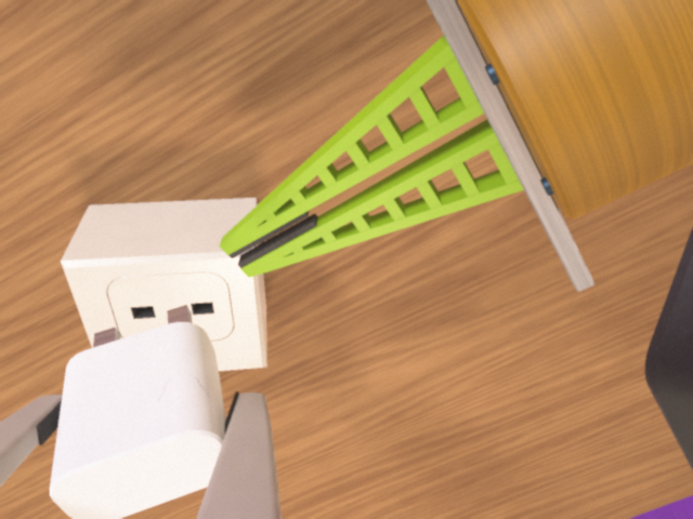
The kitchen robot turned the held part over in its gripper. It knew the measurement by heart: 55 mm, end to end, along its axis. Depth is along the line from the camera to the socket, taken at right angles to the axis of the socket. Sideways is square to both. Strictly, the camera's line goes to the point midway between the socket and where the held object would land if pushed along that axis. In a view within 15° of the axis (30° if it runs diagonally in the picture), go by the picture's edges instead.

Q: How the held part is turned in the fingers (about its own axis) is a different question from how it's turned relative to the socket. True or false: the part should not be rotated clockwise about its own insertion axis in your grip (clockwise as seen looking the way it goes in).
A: False
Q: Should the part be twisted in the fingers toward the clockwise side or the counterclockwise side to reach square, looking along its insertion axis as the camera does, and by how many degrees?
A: the clockwise side, 10 degrees
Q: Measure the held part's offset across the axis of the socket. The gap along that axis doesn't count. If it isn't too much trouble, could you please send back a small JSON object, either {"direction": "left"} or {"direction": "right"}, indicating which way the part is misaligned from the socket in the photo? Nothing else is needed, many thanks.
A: {"direction": "left"}
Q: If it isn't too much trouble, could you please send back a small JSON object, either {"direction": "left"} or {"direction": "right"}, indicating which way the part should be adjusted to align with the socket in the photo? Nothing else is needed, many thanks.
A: {"direction": "right"}
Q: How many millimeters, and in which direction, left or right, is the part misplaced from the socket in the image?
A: 8.5 mm, left
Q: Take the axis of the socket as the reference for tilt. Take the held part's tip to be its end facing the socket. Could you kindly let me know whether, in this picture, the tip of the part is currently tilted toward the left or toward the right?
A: The tip is tilted toward the left.
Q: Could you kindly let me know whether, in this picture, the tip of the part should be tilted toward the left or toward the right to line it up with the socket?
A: The tip should be tilted toward the right.
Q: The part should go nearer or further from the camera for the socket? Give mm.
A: Further, 22.0 mm.
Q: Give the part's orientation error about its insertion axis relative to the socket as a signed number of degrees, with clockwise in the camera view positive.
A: -10°
